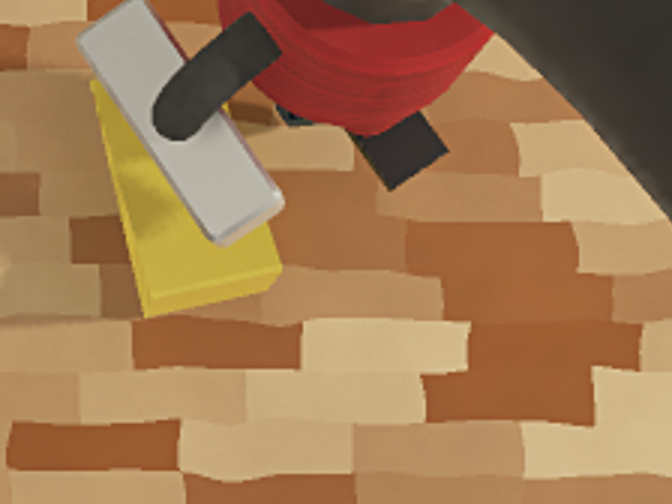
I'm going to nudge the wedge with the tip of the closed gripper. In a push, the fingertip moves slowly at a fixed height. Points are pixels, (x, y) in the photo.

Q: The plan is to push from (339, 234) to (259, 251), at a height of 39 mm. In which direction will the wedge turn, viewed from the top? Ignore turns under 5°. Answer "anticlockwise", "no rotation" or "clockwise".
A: clockwise
